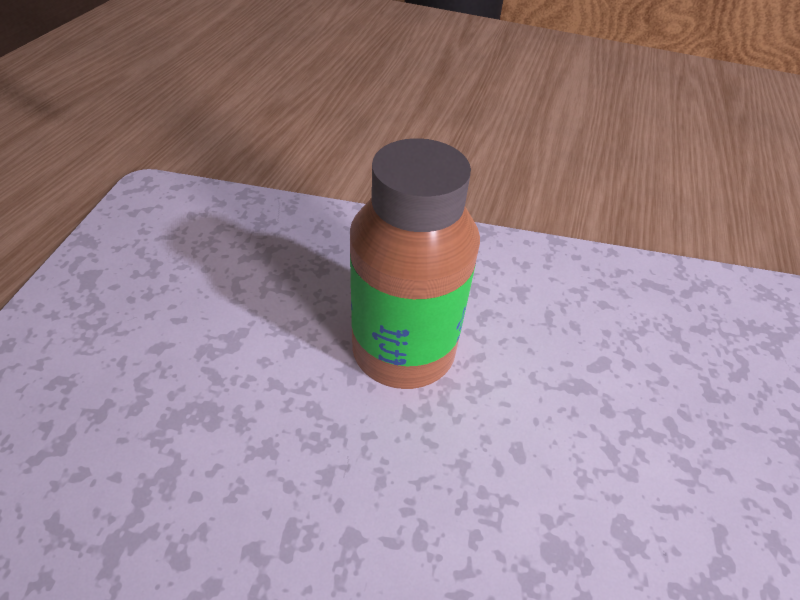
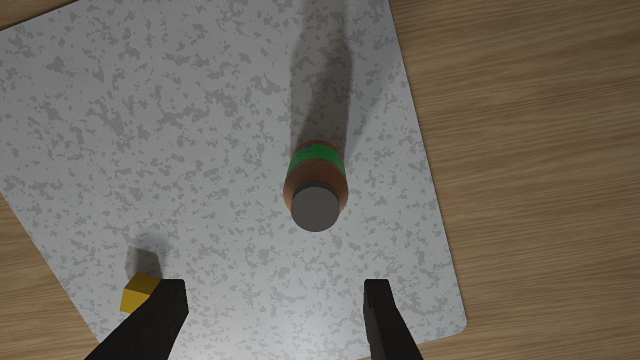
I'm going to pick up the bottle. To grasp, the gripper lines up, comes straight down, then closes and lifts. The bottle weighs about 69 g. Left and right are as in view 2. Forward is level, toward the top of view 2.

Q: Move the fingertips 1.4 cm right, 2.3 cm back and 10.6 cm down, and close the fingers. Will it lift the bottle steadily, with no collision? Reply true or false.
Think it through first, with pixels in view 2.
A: Open fingertips: (268, 222) and (366, 222)
Their height above the table: 6.4 cm
Way in: clear.
The fingers overlap it by 2.0 cm from their tips.
They meet a corner or a slope.
That's too steep for friction to hold.
Answer: false
